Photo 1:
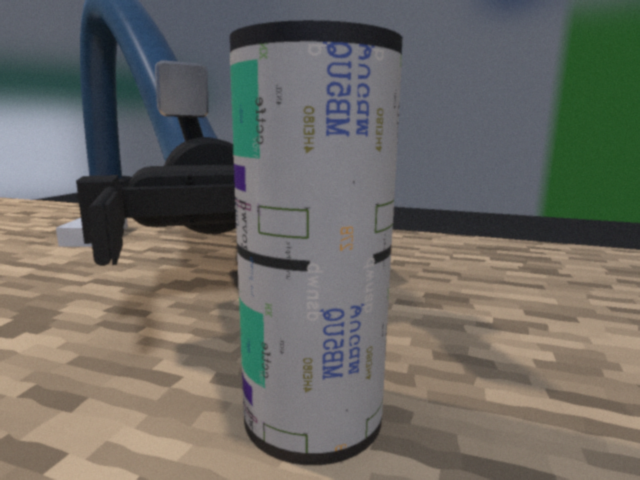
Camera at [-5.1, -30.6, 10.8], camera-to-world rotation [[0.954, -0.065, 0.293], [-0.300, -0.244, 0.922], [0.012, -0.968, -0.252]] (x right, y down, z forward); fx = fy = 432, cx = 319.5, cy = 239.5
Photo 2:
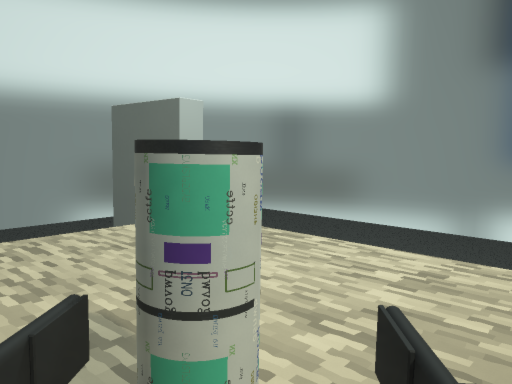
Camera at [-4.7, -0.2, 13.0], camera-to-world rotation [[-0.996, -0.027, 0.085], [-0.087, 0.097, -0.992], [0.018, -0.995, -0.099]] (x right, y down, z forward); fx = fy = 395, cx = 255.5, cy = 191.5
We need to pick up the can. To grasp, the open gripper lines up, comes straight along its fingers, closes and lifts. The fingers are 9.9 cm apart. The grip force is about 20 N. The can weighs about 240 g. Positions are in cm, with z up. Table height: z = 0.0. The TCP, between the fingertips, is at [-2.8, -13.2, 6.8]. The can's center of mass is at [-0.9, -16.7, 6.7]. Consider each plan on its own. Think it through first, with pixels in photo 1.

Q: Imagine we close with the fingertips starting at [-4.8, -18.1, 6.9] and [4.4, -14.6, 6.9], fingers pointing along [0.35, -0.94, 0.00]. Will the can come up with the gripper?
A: Open fingertips: [200, 263] and [420, 221]
Their height above the table: 6.9 cm
Way in: clear.
The fingers overlap it by 2.6 cm from their tips.
Width at the pads: 5.2 cm
Once gripped, the pads press on it head-on.
Weight: about 240 g
Center of mass: [314, 248]
The pads can hold that.
Answer: Yes

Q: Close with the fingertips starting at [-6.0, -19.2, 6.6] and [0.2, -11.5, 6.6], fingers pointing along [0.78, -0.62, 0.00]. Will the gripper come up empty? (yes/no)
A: Open fingertips: [158, 288] and [305, 218]
Their height above the table: 6.6 cm
Way in: clear.
The fingers overlap it by 0.3 cm from their tips.
They only catch its edge, so the first finger pushes it aside.
Answer: yes

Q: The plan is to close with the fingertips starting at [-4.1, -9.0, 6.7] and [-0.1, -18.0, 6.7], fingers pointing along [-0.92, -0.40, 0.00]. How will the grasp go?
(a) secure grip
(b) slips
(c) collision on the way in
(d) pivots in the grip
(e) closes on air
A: Open fingertips: [206, 212] and [348, 257]
Their height above the table: 6.7 cm
Way in: a finger hits the can at [390, 216].
Answer: c
